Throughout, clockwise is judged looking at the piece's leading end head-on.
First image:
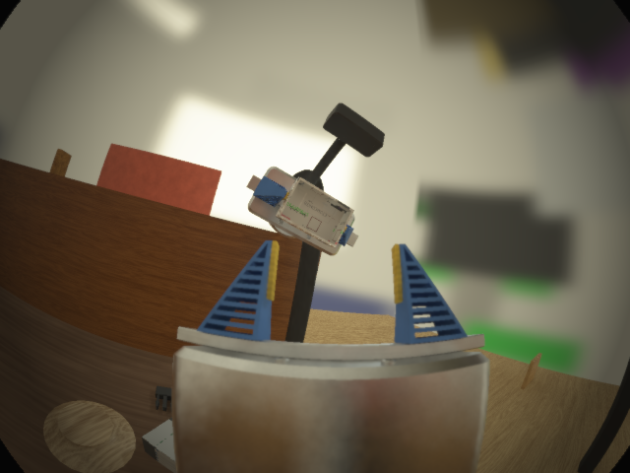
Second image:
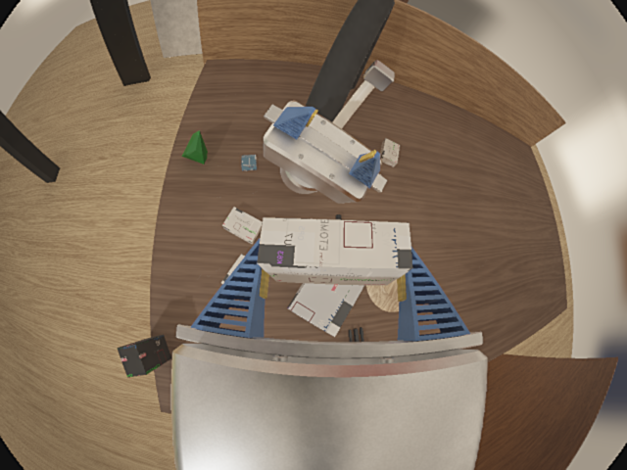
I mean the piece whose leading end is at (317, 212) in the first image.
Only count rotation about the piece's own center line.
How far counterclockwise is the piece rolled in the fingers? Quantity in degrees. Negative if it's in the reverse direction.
0
